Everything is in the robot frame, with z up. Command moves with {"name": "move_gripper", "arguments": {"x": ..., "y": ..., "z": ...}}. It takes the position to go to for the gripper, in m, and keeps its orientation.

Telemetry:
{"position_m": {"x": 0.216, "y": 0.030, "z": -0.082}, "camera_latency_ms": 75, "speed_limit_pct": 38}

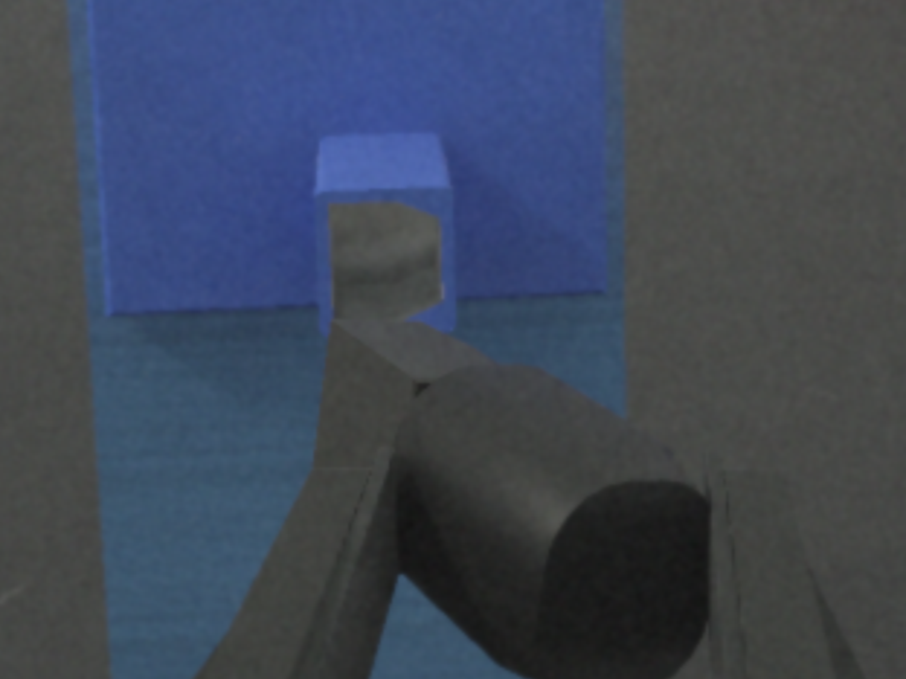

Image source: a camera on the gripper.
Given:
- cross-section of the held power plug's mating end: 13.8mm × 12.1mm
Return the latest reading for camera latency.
75 ms
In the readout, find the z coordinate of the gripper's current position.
-0.082 m
